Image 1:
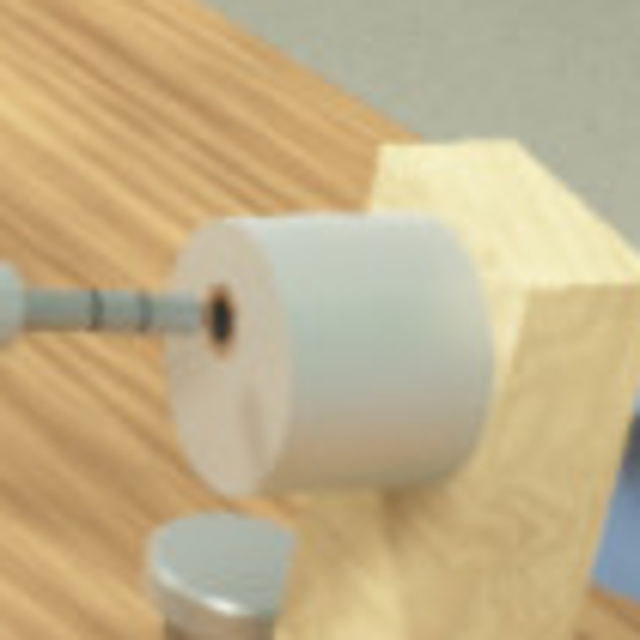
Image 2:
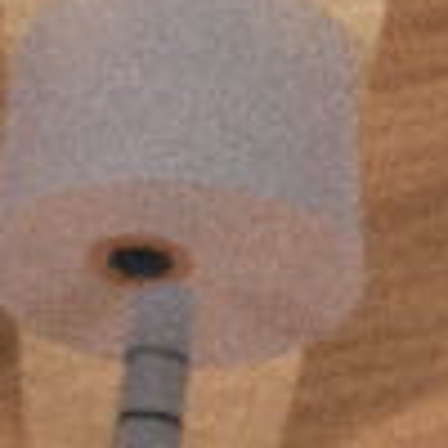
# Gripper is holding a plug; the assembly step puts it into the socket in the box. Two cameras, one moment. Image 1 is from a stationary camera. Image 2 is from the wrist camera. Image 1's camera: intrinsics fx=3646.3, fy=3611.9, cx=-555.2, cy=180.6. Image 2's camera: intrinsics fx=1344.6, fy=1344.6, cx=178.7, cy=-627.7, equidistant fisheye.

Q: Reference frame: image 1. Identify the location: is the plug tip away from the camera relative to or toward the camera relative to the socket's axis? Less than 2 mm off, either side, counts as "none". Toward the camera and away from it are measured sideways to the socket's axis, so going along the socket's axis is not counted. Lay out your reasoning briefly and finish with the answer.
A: Image 1: tip at (198, 315), socket at (220, 320)
Image 2: tip at (165, 292), socket at (140, 262)
Let g be the gap along the axis, d the offset away from image 1's camera, and s the offset downward in image 1
s ≈ -0.9 mm
In image 1 it looks 3.1 mm out along the axis: 0.9 g + 0.44 d = 3.1
In image 2 it looks 2.8 mm across the axis (right is positive): -0.86 d + 0.51 s = 2.8
Solving: g = 5.3 mm, d = -3.8 mm
Answer: Toward

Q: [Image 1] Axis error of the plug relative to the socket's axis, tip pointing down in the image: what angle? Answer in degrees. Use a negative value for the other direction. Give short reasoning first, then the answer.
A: Tip at (198, 315)
20 mm back along its center line: (70, 310)
If it were straight, that would be at (70, 320)
The difference has a component of 10.0 px up in the image
At about 6.91 px/mm, that's 10.0 / 6.91 = 1.4 mm
Its back end leans asin(1.4 / 20) = 4° that way, so its tip points down in the image
Answer: 4
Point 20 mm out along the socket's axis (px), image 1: (94, 326)
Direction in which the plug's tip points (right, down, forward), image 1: [0.97, 0.04, 0.24]
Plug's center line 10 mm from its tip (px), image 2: (155, 371)
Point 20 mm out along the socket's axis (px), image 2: (125, 423)
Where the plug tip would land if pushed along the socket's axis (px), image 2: (168, 251)
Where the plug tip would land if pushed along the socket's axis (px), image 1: (232, 313)
